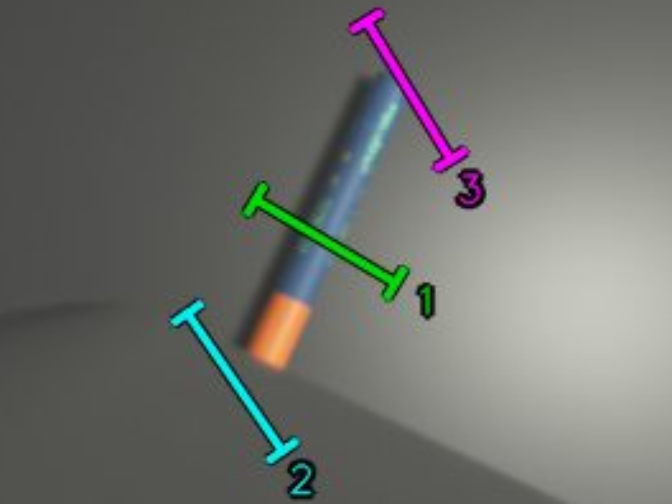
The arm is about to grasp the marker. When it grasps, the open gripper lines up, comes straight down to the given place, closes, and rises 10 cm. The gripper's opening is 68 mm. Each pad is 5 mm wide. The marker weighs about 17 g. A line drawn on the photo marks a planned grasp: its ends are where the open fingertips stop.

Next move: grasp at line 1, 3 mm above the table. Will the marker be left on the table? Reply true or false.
false
